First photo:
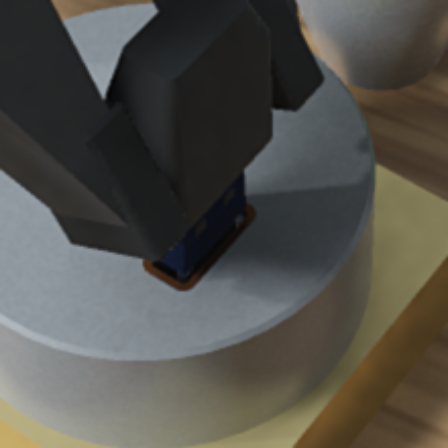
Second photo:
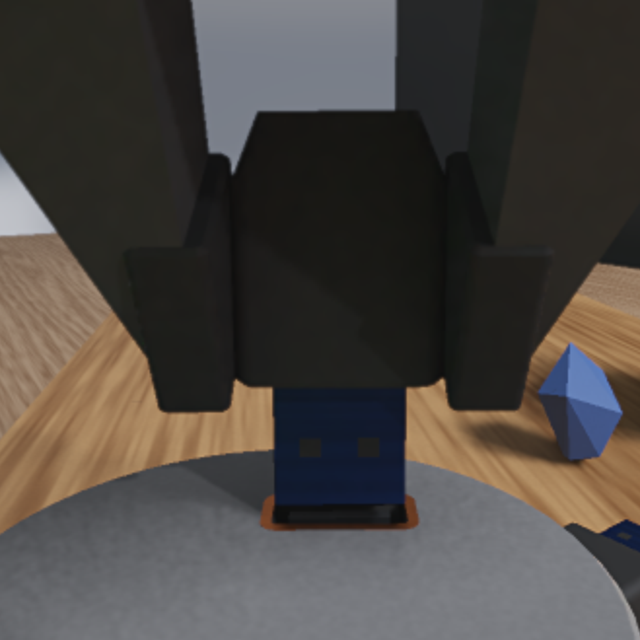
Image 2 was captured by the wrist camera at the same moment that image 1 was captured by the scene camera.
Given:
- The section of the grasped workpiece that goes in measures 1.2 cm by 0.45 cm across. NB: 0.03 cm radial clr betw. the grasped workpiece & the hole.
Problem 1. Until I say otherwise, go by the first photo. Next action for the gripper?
It's lined up and straight, so slide it straight in.

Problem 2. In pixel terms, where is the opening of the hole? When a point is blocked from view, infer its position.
(200,238)

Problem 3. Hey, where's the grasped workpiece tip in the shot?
(201,232)

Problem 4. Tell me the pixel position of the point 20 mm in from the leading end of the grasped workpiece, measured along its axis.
(192,122)

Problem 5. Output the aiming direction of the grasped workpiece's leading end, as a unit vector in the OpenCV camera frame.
[0.05, 0.64, 0.77]

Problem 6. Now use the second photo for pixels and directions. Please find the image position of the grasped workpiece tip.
(339,495)

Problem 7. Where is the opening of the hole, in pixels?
(339,511)

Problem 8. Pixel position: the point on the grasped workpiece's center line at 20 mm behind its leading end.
(338,286)

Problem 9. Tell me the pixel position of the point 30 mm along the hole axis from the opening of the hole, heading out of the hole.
(337,191)

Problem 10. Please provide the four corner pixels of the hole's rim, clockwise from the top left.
(275,499), (403,498), (408,524), (270,525)

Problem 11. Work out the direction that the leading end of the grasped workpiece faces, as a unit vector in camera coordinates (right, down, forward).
[0.01, 0.99, 0.17]

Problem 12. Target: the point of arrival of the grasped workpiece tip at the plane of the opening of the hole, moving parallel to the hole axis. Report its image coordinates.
(340,509)

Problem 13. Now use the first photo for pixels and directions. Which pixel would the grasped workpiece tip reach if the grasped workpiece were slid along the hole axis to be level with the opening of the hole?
(201,240)

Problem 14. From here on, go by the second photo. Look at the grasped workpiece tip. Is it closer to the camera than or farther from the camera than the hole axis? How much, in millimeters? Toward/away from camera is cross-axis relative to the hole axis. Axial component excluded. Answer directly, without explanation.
0 mm
